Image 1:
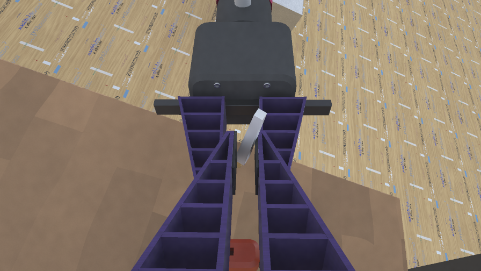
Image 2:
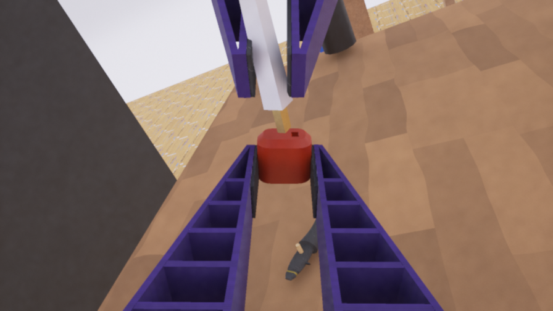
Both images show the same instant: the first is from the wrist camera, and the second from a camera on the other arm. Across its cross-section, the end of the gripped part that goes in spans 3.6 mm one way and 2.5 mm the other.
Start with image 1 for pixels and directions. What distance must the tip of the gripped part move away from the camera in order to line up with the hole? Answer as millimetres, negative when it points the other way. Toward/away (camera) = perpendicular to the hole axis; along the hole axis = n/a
-38.2

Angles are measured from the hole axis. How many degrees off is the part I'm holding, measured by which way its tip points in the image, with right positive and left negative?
-12°

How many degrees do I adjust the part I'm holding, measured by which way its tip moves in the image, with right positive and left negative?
12°

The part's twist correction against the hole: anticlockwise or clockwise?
The twist correction is anticlockwise.

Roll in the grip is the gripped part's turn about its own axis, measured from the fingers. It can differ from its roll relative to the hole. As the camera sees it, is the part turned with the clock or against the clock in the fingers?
with

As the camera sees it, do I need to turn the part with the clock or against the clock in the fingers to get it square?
against

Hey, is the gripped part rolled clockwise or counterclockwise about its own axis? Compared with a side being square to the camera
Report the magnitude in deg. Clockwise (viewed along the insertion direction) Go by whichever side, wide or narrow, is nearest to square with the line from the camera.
Can't tell exactly from this view: probably between 21° clockwise and 13° counterclockwise. A closer look or another angle would help.
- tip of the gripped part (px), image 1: (238, 164)
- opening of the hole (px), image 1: (230, 251)
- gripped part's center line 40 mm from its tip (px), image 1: (256, 123)
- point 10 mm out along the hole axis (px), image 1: (230, 246)
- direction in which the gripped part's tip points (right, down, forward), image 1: [-0.19, 0.52, 0.83]
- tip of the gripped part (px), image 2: (284, 130)
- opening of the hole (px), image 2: (294, 134)
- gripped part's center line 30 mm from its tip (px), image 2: (258, 23)
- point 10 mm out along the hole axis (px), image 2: (295, 110)
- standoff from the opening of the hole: 21.6 mm
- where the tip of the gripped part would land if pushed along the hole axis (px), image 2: (284, 192)
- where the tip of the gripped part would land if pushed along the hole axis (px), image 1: (239, 181)
